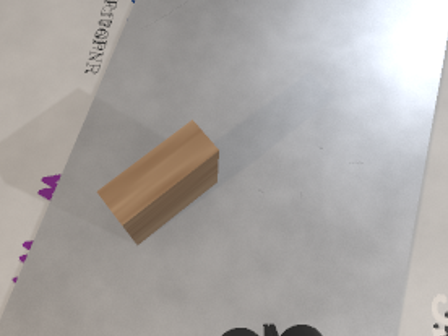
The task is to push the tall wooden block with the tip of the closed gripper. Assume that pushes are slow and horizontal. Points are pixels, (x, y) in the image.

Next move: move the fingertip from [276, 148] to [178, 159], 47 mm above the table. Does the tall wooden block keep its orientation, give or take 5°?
No
